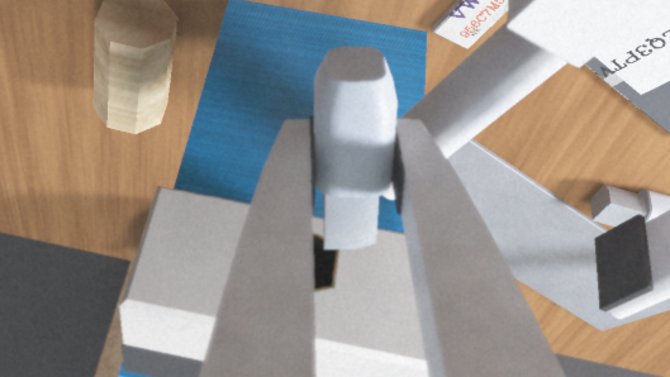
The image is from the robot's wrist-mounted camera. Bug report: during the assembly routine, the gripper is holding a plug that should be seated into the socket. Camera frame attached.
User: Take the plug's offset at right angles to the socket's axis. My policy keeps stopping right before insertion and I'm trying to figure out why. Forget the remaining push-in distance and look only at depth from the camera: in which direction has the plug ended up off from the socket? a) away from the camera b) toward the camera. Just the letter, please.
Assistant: a
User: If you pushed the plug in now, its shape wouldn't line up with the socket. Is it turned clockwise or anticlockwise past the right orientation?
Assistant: It's turned anticlockwise past it.
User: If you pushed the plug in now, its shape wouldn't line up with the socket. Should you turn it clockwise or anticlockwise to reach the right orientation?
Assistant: Turn it clockwise.
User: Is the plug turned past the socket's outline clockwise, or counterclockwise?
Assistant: counterclockwise
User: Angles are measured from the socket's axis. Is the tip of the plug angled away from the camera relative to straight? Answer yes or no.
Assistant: no
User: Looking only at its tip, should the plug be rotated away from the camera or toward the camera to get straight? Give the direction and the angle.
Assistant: Away from the camera, 14°
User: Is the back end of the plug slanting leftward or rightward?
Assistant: It slants leftward.
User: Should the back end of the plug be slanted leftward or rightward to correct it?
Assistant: It should be slanted rightward.
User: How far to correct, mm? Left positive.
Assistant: 6 mm
